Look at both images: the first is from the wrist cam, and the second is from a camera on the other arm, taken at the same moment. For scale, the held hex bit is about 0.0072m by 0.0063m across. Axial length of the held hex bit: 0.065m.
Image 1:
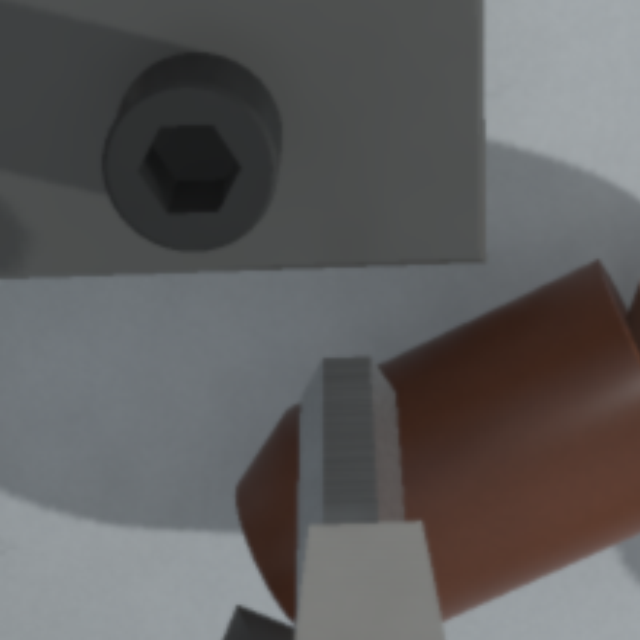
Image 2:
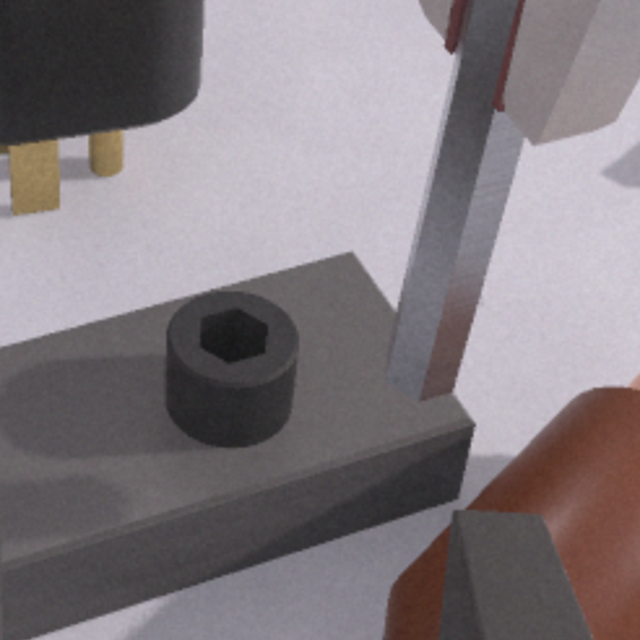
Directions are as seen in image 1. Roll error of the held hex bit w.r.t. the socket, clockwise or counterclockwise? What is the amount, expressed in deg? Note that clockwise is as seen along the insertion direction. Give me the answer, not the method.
0°
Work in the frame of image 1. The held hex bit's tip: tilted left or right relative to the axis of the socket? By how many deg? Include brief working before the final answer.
Tip at [347, 392]
10 mm back along its center line: [349, 451]
If it were straight, that would be at [346, 445]
The difference has a component of 3.5 px right
At about 13.84 px/mm, that's 3.5 / 13.84 = 0.3 mm
Its rear end leans asin(0.3 / 10) = 2° that way, so its tip points left
Answer: left, 2°
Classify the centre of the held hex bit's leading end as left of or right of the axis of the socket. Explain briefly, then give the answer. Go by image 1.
Tip at [347, 392], socket at [189, 169]
Gap along the axis ≈ 6.3 mm
Pushed straight in, it lands at [348, 361]
Its miss has a component of 181.7 px right
Scale that way ≈ 12.87 px/mm
Offset = 181.7 / 12.87 = 14.1 mm
Answer: right
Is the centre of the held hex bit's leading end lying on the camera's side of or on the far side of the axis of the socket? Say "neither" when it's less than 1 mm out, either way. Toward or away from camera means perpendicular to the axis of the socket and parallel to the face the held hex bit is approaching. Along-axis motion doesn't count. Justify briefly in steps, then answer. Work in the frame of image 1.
Image 1: tip at [347, 392], socket at [189, 169]
Image 2: tip at [418, 375], socket at [233, 335]
Let g be the gap along the axis, d the offset away from image 1's camera, and s the offset to the right in image 1
s ≈ 14.1 mm
In image 1 it looks 13.0 mm out along the axis: 0.29 g + 0.94 d - 0.14 s = 13.0
In image 2 it looks -2.3 mm out along the axis: 0.69 g - 0.7 d + 0.21 s = -2.3
Solving: g = 6.5 mm, d = 13.9 mm
Answer: far side
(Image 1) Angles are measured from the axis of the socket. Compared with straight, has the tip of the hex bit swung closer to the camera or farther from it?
closer
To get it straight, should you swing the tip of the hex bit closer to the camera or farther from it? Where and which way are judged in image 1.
farther
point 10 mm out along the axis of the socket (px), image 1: [179, 209]
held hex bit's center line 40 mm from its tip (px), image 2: [505, 37]
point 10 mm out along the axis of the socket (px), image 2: [238, 264]
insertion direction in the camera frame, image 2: [0.00, 0.75, 0.66]
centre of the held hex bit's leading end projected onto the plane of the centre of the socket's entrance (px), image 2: [410, 419]
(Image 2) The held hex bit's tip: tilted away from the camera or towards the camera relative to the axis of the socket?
away
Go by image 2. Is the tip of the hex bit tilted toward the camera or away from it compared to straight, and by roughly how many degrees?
Away from the camera, 2°
